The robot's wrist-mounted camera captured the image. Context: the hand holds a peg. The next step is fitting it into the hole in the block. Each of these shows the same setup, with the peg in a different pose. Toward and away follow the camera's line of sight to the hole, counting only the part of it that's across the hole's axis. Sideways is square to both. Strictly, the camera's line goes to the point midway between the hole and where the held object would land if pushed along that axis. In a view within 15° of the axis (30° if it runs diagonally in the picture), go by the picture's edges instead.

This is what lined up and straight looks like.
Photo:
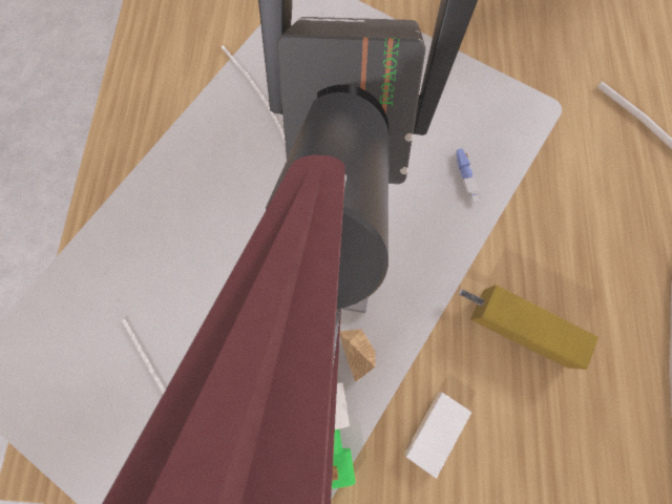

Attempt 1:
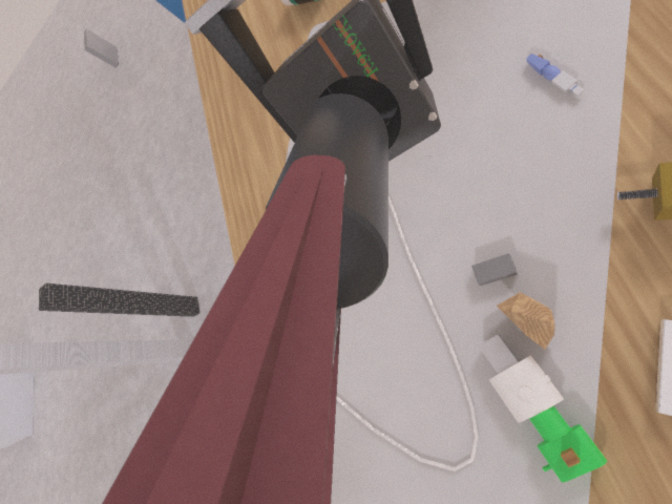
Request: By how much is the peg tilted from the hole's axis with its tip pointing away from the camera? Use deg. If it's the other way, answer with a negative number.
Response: 0.4
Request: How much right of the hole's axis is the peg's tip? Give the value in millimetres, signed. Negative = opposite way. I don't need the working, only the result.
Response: -5.1
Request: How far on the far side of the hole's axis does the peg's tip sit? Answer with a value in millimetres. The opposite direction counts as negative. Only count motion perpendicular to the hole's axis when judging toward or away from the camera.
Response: 2.7
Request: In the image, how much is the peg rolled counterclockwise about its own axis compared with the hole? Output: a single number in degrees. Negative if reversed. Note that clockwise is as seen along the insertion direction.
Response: -38.2

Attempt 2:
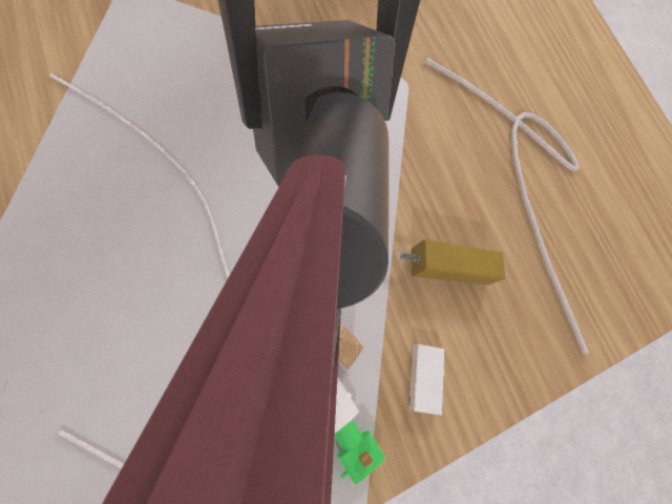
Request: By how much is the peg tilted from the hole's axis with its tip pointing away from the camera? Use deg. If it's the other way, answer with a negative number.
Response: 21.2
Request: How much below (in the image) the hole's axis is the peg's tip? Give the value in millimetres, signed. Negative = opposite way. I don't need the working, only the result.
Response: -0.9
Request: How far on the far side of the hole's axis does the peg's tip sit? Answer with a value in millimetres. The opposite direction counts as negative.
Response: -2.3
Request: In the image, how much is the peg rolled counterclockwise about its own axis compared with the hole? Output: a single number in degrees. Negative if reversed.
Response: -5.1
